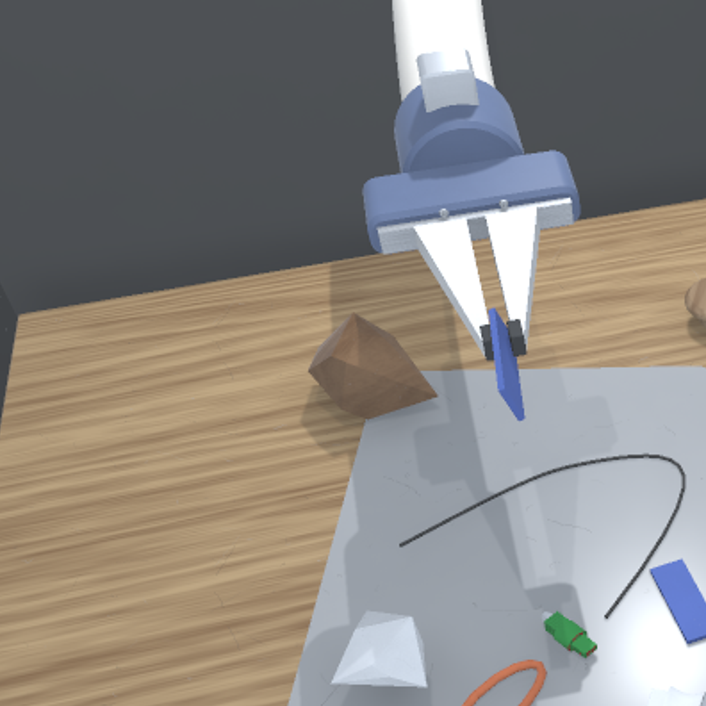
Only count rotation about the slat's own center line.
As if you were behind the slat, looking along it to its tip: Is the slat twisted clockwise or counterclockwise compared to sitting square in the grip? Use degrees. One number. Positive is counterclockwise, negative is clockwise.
-19

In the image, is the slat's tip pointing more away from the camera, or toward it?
toward

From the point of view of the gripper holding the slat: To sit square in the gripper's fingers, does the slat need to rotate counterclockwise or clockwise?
counterclockwise

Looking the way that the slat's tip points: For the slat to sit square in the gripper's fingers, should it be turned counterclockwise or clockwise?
counterclockwise

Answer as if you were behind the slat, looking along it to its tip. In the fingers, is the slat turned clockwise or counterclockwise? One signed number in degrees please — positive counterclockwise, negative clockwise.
-19
